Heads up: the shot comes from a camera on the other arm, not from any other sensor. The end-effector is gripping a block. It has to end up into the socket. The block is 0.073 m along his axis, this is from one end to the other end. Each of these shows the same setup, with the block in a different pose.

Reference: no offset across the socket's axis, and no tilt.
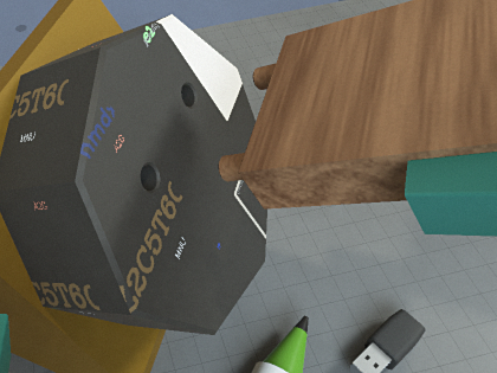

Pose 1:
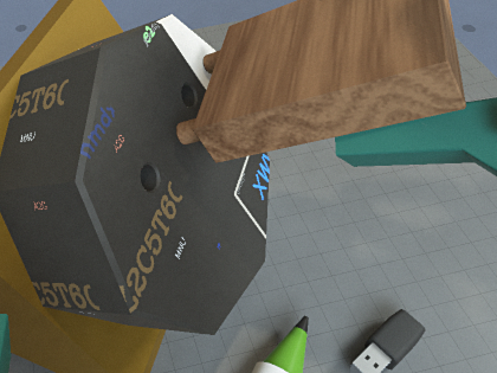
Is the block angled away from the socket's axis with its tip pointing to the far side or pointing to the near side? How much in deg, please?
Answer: Near side, 5°

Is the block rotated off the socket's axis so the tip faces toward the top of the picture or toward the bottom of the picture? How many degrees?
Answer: Down, 4°

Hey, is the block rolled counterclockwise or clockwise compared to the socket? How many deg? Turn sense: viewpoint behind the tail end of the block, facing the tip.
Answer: Clockwise, 2°

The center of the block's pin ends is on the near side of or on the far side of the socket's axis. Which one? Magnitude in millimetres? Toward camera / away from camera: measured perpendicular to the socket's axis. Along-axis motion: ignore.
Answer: Far side, 13 mm
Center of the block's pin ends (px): (195, 97)
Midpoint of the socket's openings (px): (171, 133)
